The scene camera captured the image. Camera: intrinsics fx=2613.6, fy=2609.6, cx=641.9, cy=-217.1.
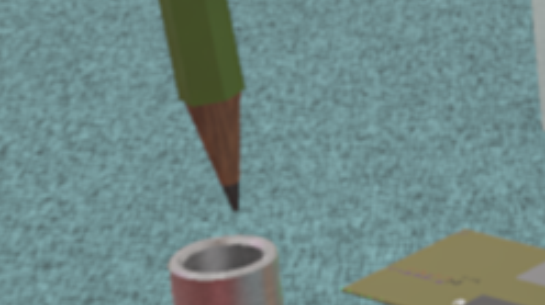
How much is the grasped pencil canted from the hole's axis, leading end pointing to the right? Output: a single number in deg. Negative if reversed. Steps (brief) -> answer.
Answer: Leading end at (235, 210)
20 mm back along its center line: (208, 78)
If it were straight, that would be at (221, 77)
The difference has a component of 12.1 px to the left
At about 7.21 px/mm, that's 12.1 / 7.21 = 1.7 mm
Its tail end leans asin(1.7 / 20) = 5° that way, so its leading end points to the right
So: 5
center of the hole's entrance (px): (223, 255)
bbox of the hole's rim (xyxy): [182, 239, 263, 271]
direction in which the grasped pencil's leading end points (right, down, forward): [0.16, 0.97, 0.21]
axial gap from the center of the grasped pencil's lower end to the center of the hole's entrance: 7.1 mm
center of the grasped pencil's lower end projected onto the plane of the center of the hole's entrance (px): (241, 257)
